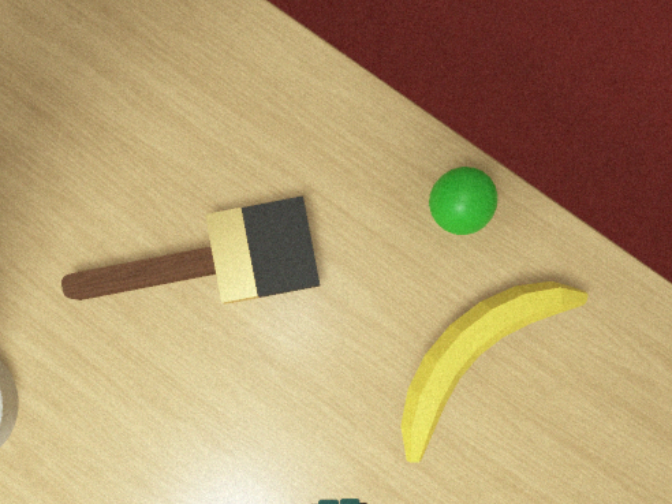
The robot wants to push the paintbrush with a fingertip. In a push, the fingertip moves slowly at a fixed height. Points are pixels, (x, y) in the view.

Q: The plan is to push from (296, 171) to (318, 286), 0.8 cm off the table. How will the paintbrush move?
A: It slides, and turns clockwise by about 35° (seen from above).
